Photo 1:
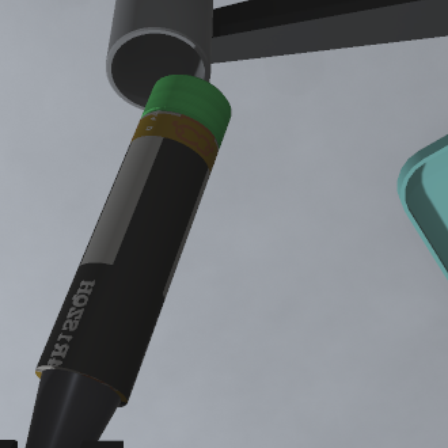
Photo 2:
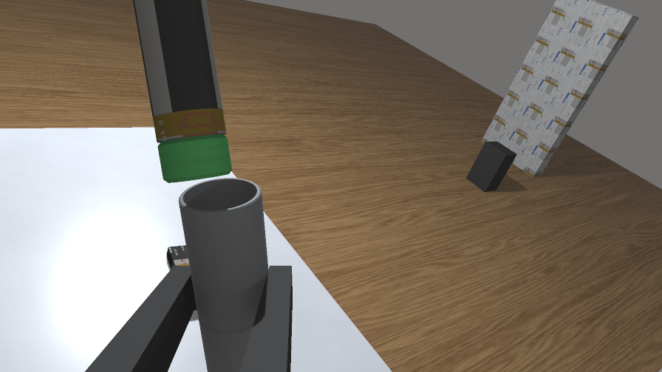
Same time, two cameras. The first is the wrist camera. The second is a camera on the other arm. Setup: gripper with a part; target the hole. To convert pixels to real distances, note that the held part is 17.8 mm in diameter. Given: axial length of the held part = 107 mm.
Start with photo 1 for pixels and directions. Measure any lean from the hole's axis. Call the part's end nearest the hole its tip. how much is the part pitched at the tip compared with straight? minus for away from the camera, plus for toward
+14.3°
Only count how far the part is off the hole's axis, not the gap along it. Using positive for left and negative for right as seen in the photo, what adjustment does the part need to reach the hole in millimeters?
+8.1 mm
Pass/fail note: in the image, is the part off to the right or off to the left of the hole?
Off to the right
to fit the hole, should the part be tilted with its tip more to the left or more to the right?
left
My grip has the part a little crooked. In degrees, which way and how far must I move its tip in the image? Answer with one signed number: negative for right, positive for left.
14.4°
